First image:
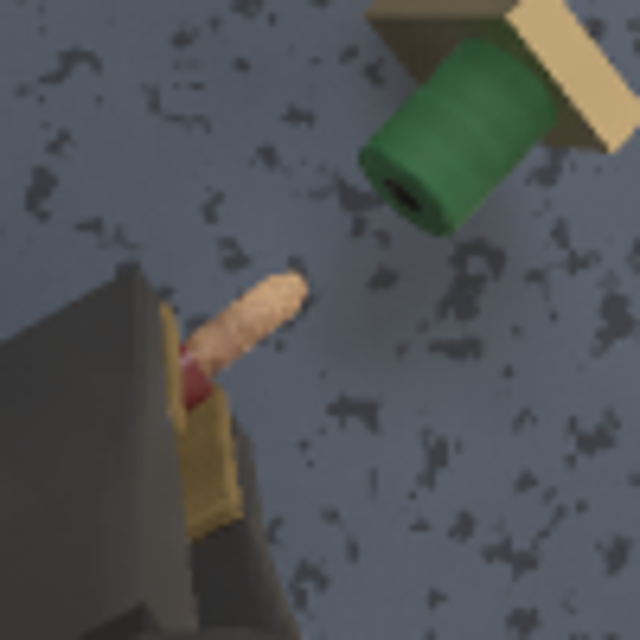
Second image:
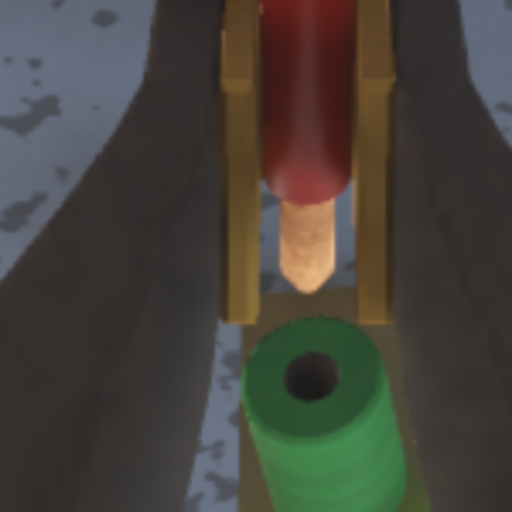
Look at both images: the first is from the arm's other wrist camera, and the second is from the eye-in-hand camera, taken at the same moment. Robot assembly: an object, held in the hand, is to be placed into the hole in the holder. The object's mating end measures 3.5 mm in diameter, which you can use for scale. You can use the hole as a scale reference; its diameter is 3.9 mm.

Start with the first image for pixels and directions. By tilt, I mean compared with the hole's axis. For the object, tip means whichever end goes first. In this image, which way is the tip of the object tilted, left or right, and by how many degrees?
Right, 9 degrees
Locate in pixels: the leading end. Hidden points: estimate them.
(301,280)
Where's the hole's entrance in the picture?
(402,195)
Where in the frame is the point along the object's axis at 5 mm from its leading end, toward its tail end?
(251,318)
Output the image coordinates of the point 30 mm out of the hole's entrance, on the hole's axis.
(148,466)
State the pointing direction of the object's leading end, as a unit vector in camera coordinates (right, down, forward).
[0.80, -0.56, 0.22]
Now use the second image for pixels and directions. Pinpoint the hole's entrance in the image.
(311,376)
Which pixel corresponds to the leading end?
(307,281)
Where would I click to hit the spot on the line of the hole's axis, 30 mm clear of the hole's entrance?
(239,103)
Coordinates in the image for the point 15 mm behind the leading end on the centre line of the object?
(307,127)
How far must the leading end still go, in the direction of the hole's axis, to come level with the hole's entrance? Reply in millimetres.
11.1 mm
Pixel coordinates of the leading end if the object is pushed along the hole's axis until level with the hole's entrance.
(330,374)
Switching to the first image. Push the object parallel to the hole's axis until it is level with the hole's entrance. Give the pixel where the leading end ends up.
(392,183)
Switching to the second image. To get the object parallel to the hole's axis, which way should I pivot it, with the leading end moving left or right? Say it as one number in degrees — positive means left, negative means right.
-9
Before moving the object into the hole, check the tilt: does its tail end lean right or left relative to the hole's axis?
Right
